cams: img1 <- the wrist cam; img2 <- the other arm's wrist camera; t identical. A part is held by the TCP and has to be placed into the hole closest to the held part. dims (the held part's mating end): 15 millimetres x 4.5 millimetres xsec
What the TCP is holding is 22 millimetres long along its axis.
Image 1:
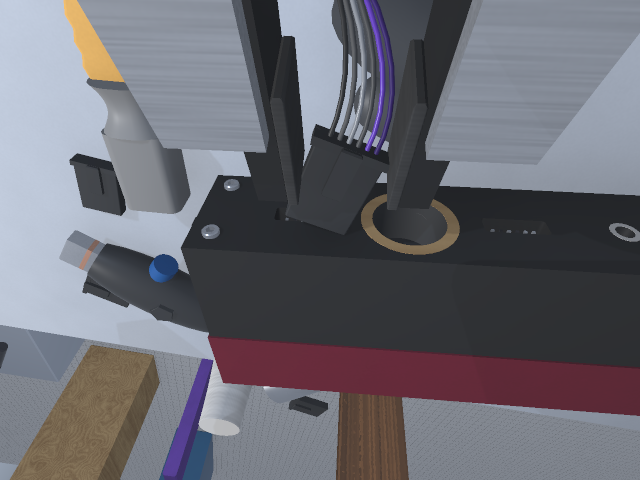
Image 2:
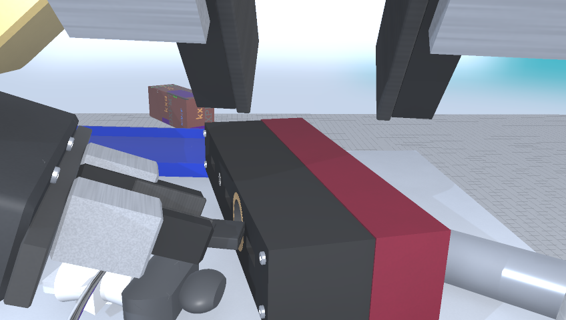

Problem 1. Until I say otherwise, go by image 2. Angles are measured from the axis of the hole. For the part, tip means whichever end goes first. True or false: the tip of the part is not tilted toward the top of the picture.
True
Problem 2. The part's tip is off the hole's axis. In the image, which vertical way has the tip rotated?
Down
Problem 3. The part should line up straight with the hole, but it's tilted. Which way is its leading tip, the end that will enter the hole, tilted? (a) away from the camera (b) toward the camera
b
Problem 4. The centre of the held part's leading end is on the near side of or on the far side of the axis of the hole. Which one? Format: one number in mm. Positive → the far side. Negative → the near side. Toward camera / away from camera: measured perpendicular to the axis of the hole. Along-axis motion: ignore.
0.2
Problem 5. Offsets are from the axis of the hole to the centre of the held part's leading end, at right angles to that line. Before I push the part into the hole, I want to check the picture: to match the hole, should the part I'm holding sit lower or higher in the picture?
lower
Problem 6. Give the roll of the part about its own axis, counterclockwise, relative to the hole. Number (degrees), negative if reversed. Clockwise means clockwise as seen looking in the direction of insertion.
0
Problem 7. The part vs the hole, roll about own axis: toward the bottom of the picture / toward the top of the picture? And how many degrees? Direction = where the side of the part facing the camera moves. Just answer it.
0°
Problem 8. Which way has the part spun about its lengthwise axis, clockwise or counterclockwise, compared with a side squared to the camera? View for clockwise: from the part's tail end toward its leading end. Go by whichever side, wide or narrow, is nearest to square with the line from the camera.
clockwise
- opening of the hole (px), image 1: (306, 215)
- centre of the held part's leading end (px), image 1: (316, 220)
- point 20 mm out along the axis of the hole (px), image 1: (304, 142)
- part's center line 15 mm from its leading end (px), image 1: (340, 171)
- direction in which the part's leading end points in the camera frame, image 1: [-0.35, 0.66, 0.67]
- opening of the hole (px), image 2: (250, 251)
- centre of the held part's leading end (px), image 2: (241, 235)
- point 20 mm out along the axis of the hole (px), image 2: (194, 257)
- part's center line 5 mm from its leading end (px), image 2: (228, 234)
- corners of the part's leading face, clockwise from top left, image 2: (245, 221), (244, 232), (237, 250), (238, 239)
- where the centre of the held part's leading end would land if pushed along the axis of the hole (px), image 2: (248, 234)
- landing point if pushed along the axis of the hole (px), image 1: (316, 228)
